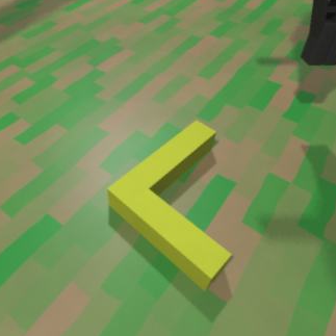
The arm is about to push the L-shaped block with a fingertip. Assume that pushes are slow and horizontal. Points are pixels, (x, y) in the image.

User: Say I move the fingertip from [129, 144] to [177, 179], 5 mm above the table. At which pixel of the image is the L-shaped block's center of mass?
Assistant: [168, 191]

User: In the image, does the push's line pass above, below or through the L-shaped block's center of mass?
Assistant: Above it

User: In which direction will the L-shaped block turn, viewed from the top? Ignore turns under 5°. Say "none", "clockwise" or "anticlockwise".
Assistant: clockwise
